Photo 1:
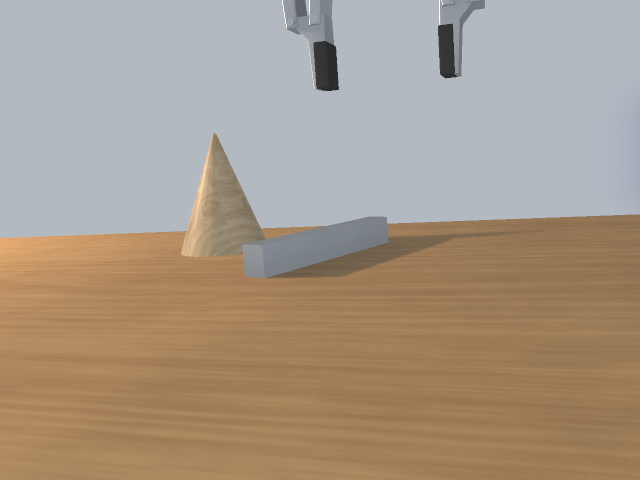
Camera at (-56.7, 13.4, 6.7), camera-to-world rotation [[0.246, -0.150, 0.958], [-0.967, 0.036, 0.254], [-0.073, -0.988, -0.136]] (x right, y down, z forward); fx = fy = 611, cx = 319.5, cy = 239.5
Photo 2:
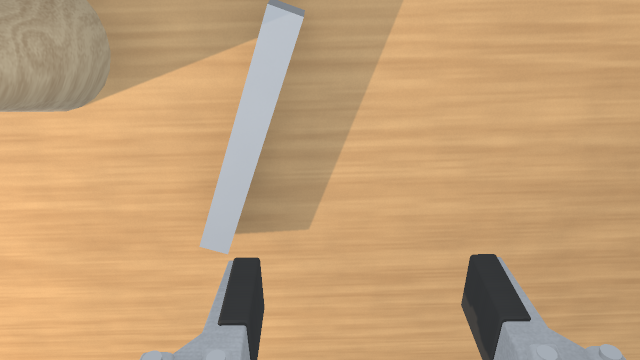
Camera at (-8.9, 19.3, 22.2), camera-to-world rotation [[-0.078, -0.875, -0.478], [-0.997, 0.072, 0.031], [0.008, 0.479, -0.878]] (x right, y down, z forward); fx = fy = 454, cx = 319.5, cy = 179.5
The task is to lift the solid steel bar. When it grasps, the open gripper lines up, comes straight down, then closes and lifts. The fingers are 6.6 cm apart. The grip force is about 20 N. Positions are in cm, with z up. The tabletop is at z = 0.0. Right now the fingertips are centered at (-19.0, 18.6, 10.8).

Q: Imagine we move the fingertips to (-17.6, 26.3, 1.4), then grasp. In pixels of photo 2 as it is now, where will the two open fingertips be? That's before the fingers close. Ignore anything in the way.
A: (122, 143) and (255, 141)

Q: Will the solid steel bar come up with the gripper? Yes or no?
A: No

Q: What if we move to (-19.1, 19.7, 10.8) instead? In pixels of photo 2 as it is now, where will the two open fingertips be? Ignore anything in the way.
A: (227, 288) and (428, 285)

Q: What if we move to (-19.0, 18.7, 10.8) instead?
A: (257, 284) and (460, 282)

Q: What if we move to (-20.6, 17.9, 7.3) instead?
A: (292, 254) and (454, 252)

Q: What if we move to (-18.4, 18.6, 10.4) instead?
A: (261, 262) and (463, 259)

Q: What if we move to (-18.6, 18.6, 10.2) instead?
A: (260, 262) and (459, 259)
